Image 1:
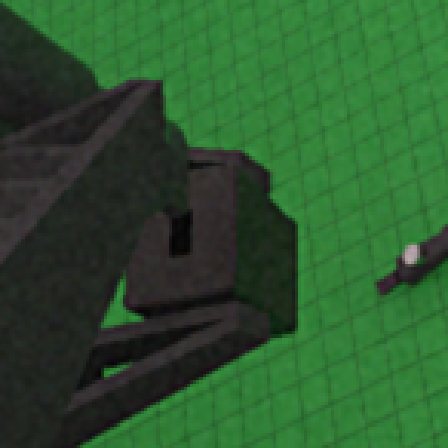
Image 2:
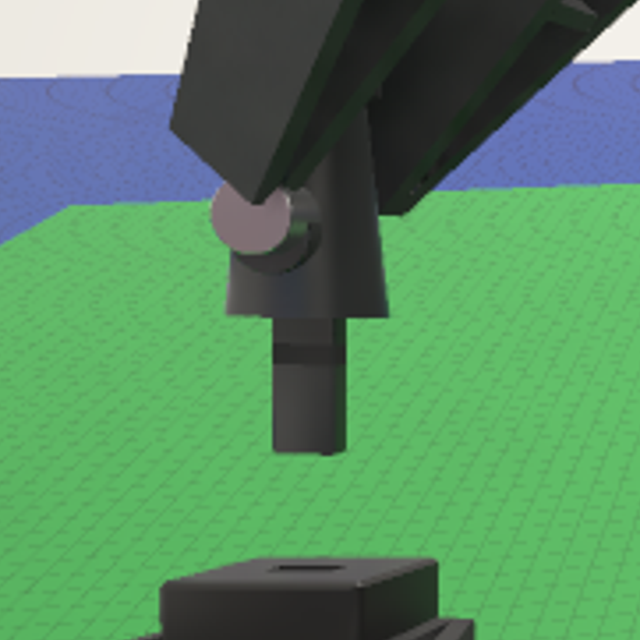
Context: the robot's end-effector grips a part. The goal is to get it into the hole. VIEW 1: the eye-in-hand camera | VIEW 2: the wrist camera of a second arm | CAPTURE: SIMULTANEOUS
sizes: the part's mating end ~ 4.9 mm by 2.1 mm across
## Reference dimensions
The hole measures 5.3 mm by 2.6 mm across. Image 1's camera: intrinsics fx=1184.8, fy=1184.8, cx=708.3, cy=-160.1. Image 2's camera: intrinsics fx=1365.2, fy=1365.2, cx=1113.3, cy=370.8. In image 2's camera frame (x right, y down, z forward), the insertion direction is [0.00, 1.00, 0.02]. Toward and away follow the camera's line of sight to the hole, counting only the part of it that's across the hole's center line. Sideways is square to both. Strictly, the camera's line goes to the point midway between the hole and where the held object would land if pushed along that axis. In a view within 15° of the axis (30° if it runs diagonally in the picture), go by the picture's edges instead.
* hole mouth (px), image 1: (180, 233)
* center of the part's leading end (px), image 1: (179, 195)
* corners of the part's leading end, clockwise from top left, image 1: (170, 176), (189, 171), (189, 214), (170, 218)
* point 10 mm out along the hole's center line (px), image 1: (147, 208)
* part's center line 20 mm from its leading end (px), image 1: (95, 141)
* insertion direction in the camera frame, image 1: [-0.01, 0.55, 0.84]
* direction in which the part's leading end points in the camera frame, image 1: [0.03, 0.52, 0.86]
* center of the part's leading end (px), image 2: (310, 453)
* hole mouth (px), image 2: (306, 568)
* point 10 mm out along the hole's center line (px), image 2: (304, 441)
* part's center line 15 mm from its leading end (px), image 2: (308, 266)
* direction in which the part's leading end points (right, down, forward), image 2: [-0.03, 1.00, 0.06]
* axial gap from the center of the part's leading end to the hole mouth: 8.8 mm
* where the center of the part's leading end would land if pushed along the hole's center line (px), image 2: (311, 562)
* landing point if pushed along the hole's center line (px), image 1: (207, 217)
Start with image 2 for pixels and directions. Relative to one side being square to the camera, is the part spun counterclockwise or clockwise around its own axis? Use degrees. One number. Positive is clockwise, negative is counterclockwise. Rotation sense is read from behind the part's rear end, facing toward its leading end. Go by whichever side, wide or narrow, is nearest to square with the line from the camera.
28.3
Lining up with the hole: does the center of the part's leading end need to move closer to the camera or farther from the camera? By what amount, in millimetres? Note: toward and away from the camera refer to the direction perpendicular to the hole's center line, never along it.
3.2 mm closer
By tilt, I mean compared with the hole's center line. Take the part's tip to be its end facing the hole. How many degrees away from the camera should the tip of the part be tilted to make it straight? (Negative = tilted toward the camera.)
-2.7°
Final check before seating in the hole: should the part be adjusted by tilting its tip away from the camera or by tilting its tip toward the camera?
It should be adjusted by tilting its tip 2.7° toward the camera.
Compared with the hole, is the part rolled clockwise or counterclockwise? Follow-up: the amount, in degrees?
2.2° counterclockwise
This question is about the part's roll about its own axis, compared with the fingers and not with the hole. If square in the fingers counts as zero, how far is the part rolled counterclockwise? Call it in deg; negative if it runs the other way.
13.4
